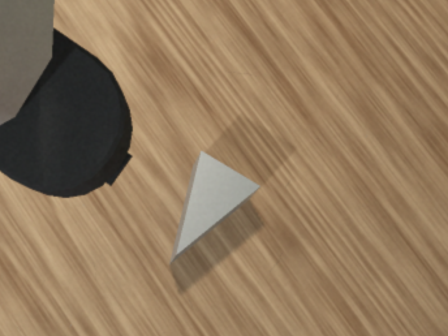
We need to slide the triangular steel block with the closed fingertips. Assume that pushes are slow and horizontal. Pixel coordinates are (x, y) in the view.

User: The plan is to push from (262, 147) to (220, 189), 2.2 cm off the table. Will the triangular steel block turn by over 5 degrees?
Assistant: No.
